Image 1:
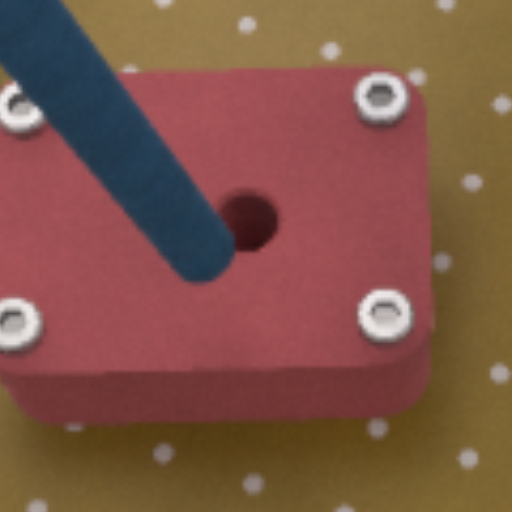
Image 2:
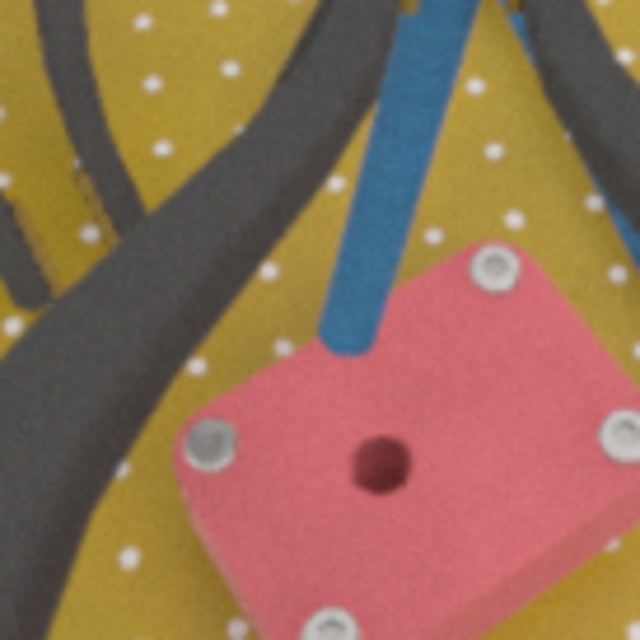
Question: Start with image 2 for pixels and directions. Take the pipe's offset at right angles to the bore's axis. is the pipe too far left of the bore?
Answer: yes
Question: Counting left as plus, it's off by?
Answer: 2 mm
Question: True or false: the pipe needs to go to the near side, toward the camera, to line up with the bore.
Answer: True
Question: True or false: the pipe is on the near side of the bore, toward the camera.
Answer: False
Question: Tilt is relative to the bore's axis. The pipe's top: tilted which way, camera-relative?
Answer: Away from the camera.
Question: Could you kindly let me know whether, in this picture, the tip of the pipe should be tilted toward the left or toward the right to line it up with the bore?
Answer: The tip should be tilted toward the right.
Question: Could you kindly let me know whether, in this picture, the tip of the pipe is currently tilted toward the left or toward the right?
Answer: The tip is tilted toward the left.
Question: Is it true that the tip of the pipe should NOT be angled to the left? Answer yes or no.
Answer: yes
